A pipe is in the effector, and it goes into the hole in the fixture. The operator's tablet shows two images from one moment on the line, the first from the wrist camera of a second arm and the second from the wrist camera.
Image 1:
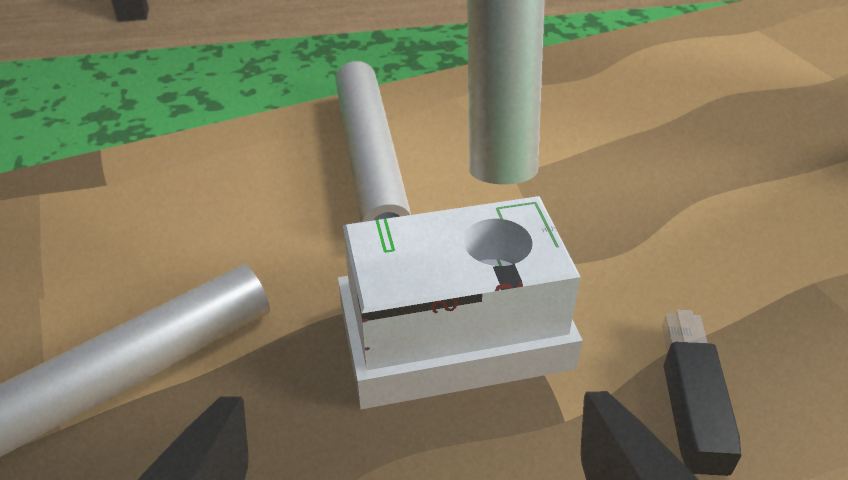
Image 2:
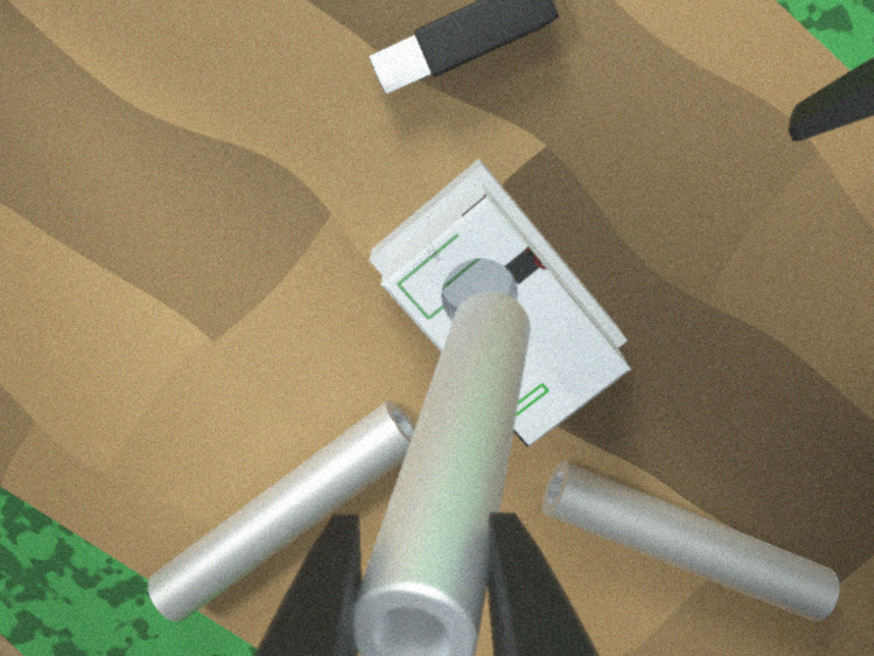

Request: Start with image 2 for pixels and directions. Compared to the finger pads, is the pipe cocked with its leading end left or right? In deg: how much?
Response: right, 11 degrees

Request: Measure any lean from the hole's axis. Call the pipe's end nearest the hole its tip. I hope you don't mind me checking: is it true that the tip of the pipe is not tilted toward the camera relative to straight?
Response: No

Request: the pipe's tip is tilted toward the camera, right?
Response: yes

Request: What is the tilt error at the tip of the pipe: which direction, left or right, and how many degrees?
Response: Right, 12°

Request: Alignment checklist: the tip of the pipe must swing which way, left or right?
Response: left

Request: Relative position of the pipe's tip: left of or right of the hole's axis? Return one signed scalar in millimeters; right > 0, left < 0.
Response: 1.2

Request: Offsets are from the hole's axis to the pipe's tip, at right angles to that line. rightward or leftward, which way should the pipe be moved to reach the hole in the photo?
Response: leftward
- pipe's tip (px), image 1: [503, 169]
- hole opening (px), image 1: [497, 241]
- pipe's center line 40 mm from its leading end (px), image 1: [505, 28]
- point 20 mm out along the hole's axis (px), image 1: [502, 192]
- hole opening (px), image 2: [479, 295]
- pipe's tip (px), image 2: [491, 327]
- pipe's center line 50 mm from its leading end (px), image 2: [463, 434]
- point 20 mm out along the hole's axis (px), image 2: [484, 317]
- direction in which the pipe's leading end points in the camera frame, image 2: [0.16, -0.43, 0.89]
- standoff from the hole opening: 29.4 mm
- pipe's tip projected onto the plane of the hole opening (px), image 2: [483, 294]
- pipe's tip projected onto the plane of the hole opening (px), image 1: [497, 244]

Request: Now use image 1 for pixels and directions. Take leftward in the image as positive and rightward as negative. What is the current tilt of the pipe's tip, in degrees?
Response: -4°

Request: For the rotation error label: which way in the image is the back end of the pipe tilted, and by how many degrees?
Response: Left, 4°
